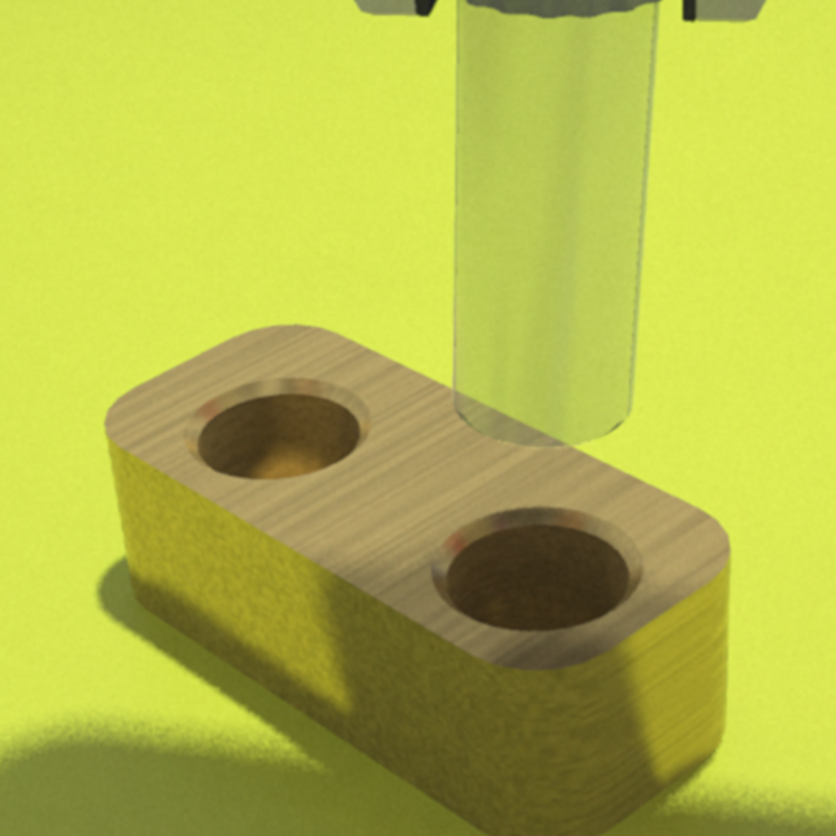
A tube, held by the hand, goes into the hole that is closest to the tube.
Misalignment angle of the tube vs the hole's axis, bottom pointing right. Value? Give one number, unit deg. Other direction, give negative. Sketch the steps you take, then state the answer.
Bottom at (542, 403)
50 mm back along its center line: (555, 52)
If it were straight, that would be at (530, 51)
The difference has a component of 25.0 px right
At about 8.35 px/mm, that's 25.0 / 8.35 = 3.0 mm
Its rear end leans asin(3.0 / 50) = 3° that way, so its bottom points left
=> -3

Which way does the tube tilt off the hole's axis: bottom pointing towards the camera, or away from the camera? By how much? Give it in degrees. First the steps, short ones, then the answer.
If it were straight, the tube would be seen about 58° from end-on
It's seen about 58° from end-on
Its rear end leans 58 - 58 = 0°
=> 0°

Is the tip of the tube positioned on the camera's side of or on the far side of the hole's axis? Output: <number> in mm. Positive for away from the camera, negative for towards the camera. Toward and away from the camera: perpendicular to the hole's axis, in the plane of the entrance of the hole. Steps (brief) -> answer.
Bottom at (542, 403), hole at (536, 566)
Gap along the axis ≈ 23.3 mm
Pushed straight in, it lands at (546, 545)
Its miss has a component of 21.1 px away from the camera
Scale that way ≈ 4.21 px/mm
Offset = 21.1 / 4.21 = 5.0 mm
=> +5.0

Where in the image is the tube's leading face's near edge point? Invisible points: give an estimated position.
(543, 448)

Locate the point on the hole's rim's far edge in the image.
(535, 514)

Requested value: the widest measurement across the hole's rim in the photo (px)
184 px

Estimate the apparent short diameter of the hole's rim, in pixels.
108 px

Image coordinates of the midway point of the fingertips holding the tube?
(558, 11)
